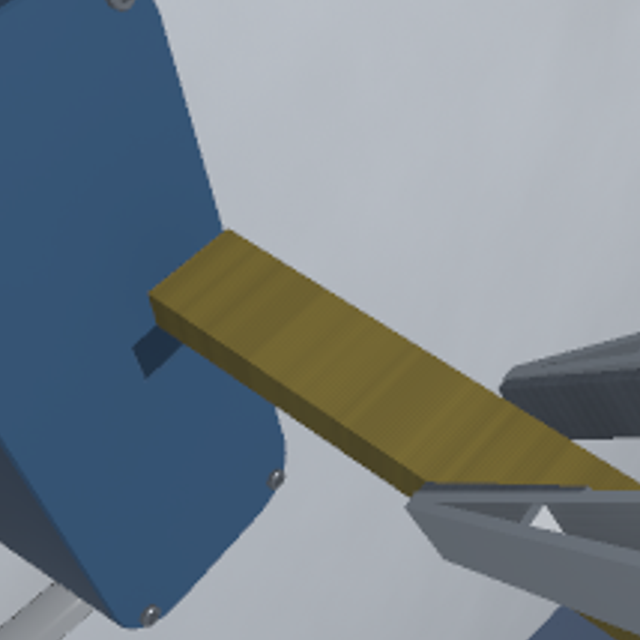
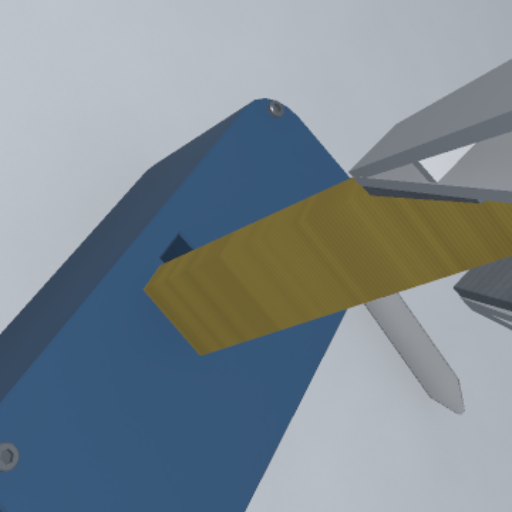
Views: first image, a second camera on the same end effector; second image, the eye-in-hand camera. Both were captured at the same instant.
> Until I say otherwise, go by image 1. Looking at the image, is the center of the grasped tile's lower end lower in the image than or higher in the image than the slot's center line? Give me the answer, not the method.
higher
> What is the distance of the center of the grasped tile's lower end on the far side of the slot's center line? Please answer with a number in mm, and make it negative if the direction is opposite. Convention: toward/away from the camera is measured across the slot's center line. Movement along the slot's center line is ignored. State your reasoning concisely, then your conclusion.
Image 1: tip at [191, 275], slot at [178, 330]
Image 2: tip at [179, 310], slot at [199, 276]
Let g be the gap along the axis, d the offset away from image 1's camera, and s the offset downward in image 1
s ≈ -8.0 mm
In image 1 it looks -1.7 mm out along the axis: 0.79 g + 0.62 d + 0.02 s = -1.7
In image 2 it looks 4.0 mm across the axis (down is positive): -0.84 d + 0.54 s = 4.0
Solving: g = 5.8 mm, d = -9.9 mm
So: -9.9
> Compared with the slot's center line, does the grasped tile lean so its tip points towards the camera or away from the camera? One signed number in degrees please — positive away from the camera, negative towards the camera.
-4
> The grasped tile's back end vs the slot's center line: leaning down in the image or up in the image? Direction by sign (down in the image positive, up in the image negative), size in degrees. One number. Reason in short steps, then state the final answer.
Tip at [191, 275]
50 mm back along its center line: [482, 464]
If it were straight, that would be at [496, 420]
The difference has a component of 45.7 px down in the image
At about 8.28 px/mm, that's 45.7 / 8.28 = 5.5 mm
Its back end leans asin(5.5 / 50) = 6° that way, so its tip points up in the image
So: +6
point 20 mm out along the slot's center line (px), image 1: [279, 382]
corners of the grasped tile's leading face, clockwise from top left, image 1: [146, 292], [227, 227], [233, 260], [155, 324]
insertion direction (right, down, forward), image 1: [-0.81, -0.42, 0.42]
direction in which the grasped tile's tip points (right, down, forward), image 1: [-0.78, -0.53, 0.34]
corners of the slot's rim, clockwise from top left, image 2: [180, 233], [235, 294], [218, 320], [161, 258]
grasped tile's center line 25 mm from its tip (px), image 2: [289, 267]
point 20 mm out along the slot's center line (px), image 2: [269, 247]
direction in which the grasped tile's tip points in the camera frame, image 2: [-0.65, 0.38, 0.66]
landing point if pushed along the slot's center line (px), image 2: [160, 317]
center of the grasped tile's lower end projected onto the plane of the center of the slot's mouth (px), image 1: [161, 261]
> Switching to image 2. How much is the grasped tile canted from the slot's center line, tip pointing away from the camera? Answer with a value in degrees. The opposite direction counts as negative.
-8
